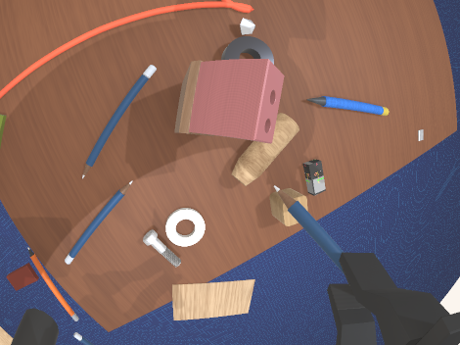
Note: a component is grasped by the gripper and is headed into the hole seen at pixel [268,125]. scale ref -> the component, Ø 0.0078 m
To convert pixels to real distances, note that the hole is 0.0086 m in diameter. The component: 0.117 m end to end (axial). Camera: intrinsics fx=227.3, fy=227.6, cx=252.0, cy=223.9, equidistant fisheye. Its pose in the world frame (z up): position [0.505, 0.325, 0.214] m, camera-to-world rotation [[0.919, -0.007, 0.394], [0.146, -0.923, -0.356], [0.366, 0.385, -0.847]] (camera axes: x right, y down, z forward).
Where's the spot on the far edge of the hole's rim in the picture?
[270, 127]

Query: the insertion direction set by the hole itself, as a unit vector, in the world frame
[-0.68, 0.02, -0.73]

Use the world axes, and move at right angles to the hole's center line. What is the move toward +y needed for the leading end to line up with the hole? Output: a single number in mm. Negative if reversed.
32

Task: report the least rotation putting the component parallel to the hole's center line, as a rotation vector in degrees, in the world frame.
[-23, 2, 22]

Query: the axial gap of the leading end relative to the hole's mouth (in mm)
12 mm

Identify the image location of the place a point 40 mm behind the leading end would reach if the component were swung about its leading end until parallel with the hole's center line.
[345, 206]

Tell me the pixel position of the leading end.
[274, 186]

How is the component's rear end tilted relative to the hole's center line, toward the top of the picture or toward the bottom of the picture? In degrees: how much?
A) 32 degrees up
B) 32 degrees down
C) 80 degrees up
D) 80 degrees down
B

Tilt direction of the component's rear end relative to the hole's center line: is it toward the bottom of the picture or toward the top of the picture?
down

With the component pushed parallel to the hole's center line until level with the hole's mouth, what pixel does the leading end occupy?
[255, 181]

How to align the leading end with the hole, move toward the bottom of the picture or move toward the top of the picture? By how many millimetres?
up, 32 mm

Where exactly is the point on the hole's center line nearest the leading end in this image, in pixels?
[287, 129]

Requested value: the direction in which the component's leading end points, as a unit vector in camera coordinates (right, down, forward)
[-0.66, -0.74, 0.13]

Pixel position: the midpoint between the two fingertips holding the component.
[349, 272]

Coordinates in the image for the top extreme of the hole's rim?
[269, 118]
